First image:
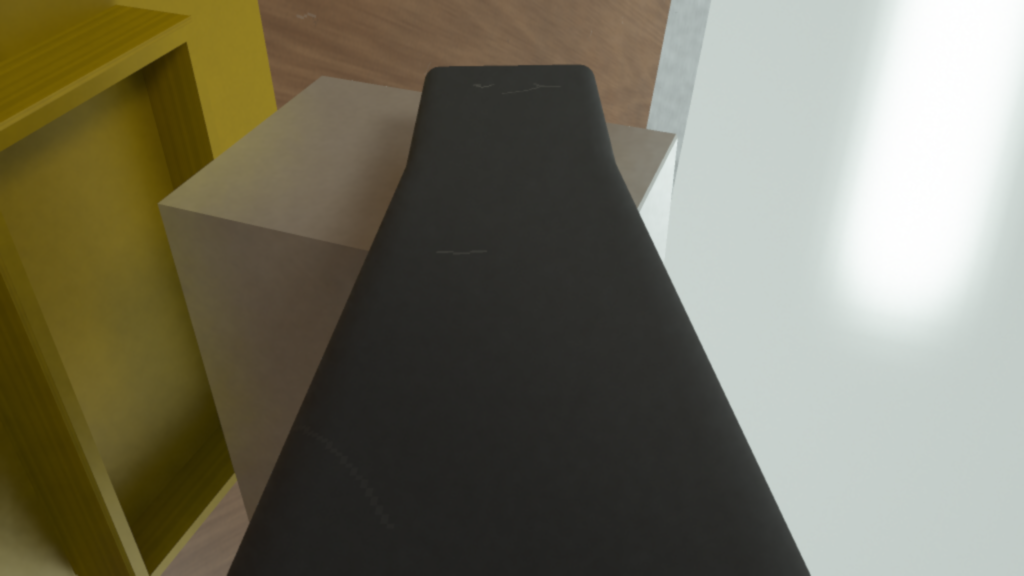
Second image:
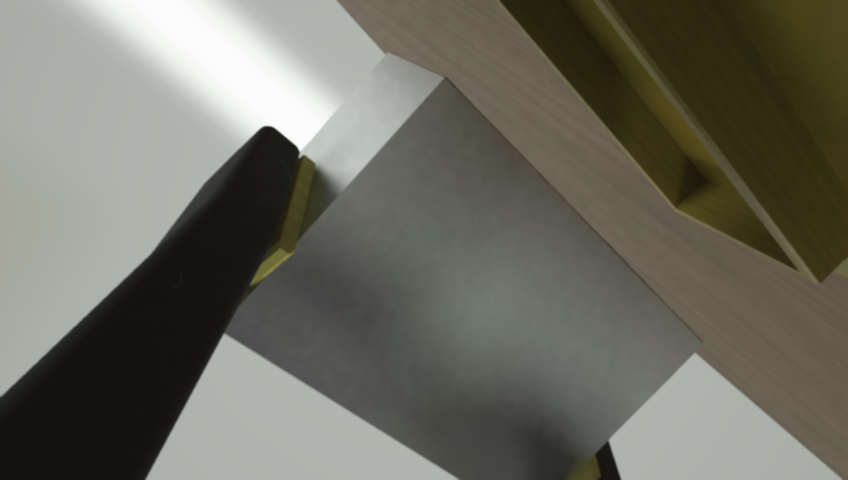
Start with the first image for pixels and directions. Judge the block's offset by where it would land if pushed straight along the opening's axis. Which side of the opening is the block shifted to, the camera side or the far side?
The far side, 1 mm.

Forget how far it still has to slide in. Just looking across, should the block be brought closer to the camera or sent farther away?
closer

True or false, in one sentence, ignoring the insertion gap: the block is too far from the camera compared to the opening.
True, it is too far from the camera.
